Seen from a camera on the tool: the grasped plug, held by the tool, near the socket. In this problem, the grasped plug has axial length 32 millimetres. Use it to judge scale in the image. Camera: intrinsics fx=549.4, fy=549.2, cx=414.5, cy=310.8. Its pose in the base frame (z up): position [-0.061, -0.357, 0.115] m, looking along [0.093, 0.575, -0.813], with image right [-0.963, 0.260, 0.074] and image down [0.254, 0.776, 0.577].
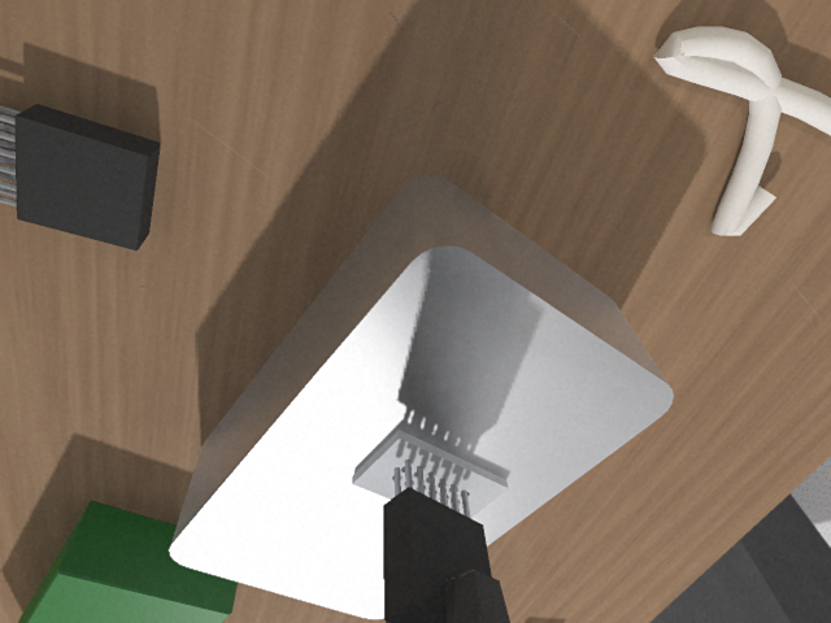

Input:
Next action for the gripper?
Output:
Twist the grasped plug 5 degrees counterclockwise, as seen from its back end. Move the grasped plug 5 mm farther from the camera. Then slide it straight in.
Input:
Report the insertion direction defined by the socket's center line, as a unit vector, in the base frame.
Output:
[0.00, 0.00, -1.00]
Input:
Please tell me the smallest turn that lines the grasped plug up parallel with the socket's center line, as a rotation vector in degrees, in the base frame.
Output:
[1, -2, 0]
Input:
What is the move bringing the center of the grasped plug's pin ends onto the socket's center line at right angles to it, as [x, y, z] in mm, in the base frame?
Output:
[0.8, 4.5, 0.0]
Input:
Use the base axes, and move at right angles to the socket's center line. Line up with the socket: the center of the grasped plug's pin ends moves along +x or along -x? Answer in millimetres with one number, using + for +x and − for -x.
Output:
1
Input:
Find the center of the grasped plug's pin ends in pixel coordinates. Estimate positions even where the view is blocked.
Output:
(431, 480)
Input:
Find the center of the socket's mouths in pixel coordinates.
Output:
(431, 486)
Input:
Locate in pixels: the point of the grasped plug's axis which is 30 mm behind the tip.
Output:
(443, 620)
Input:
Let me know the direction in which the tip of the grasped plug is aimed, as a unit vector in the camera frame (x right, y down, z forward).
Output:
[-0.05, -0.60, 0.80]
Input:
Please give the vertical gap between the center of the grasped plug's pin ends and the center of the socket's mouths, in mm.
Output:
2 mm
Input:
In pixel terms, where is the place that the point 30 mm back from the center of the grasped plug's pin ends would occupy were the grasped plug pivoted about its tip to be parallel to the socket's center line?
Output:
(447, 617)
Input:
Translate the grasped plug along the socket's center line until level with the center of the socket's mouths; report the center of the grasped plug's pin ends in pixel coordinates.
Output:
(430, 474)
